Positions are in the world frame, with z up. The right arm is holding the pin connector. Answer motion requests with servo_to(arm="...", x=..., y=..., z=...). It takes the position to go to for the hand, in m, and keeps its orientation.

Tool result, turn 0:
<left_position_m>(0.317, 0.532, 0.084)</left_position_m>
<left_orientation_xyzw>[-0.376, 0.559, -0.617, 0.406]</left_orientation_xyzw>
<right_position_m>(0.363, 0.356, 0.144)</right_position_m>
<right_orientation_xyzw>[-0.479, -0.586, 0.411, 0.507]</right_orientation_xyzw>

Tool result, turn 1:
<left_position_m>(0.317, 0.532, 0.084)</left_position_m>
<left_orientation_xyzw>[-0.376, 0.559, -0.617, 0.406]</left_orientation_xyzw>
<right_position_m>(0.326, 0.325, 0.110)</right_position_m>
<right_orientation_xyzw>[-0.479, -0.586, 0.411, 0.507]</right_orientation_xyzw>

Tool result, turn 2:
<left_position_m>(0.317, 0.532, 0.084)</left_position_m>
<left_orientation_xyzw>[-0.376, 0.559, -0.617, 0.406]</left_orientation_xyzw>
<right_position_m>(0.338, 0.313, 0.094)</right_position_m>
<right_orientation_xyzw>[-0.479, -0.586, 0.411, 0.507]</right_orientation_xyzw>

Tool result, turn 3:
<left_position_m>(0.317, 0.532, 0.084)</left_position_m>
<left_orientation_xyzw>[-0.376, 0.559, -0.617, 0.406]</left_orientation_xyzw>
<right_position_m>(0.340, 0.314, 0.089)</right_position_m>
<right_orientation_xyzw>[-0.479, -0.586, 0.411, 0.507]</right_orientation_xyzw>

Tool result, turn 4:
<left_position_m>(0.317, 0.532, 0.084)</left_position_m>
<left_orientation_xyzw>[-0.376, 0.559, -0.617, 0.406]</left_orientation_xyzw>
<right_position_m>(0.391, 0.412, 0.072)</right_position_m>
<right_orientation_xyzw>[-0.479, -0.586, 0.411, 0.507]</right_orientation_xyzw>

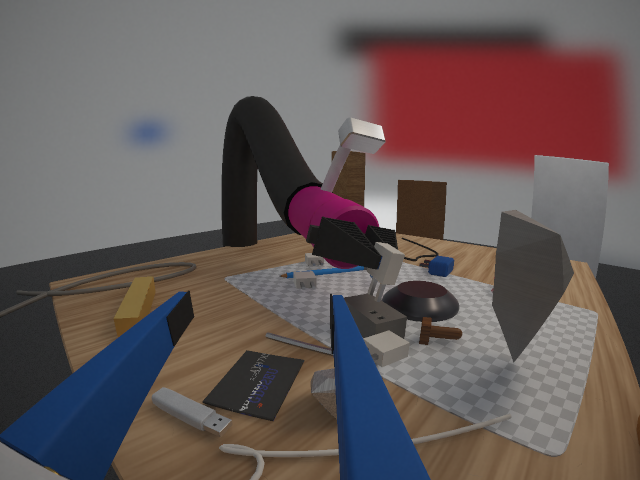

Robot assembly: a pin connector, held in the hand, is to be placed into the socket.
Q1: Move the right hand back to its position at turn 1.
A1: servo_to(arm="right", x=0.326, y=0.325, z=0.110)

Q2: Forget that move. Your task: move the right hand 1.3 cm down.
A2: servo_to(arm="right", x=0.391, y=0.412, z=0.059)
